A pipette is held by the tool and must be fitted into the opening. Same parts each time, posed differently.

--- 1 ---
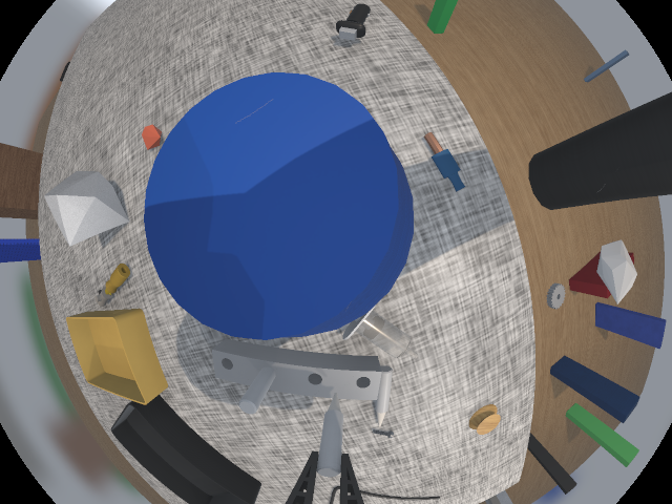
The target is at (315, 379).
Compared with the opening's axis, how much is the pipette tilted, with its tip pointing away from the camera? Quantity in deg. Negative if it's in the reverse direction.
-5

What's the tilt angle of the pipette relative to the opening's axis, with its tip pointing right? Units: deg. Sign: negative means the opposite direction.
0

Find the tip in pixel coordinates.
(336, 393)

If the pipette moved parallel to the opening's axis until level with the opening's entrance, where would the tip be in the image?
(336, 386)

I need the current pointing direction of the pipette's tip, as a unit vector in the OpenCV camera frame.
[0.06, -0.11, 0.99]

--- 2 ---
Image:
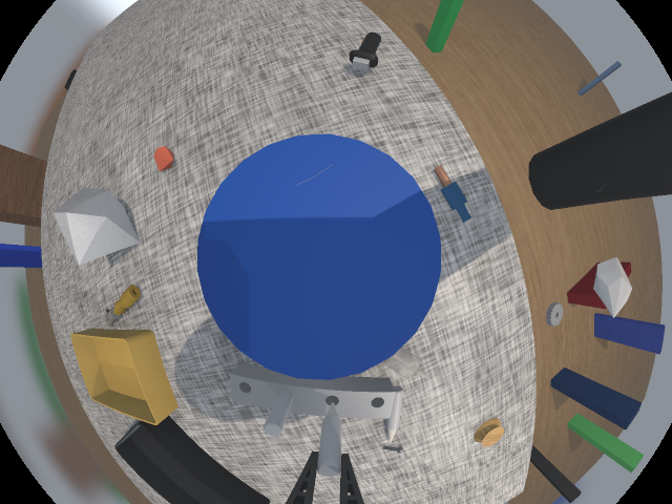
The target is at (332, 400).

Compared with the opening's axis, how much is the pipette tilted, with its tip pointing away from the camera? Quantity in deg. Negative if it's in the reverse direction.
1

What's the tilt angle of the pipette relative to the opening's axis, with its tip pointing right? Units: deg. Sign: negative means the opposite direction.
-1

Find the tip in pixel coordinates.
(332, 403)

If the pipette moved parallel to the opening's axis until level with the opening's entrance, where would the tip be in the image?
(333, 395)

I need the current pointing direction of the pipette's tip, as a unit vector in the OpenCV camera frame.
[0.02, 0.05, 1.00]

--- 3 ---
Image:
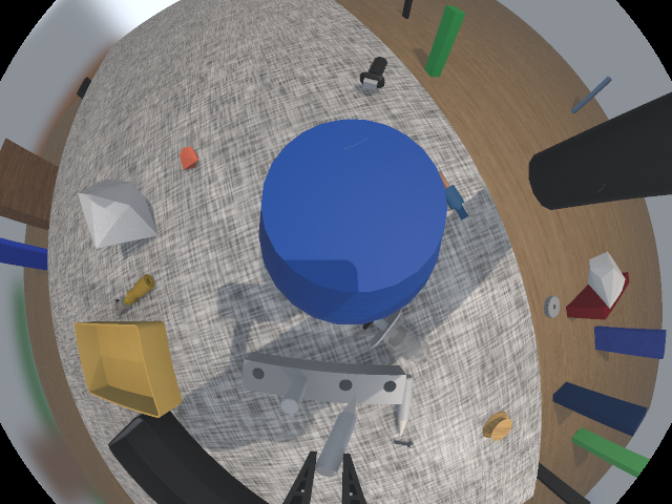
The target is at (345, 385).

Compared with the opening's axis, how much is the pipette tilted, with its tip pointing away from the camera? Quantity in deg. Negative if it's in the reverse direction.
-13

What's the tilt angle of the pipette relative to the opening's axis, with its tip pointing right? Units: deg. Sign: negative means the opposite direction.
16

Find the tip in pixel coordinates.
(355, 396)

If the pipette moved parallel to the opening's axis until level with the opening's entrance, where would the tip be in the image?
(354, 385)

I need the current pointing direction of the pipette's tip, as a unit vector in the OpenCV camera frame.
[0.28, -0.09, 0.95]

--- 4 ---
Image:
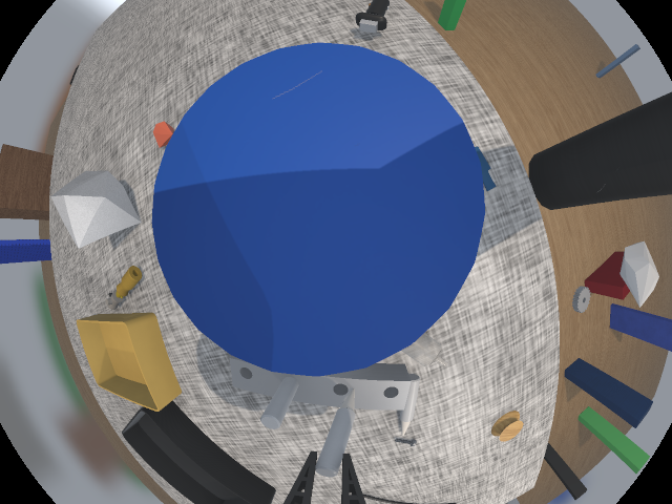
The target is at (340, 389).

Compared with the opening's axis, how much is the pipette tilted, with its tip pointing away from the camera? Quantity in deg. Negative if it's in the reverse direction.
-11

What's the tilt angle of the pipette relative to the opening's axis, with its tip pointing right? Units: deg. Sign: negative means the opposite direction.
9

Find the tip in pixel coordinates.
(353, 389)

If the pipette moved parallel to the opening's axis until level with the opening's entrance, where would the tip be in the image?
(353, 389)

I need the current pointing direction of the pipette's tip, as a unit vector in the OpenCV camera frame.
[0.26, -0.21, 0.94]
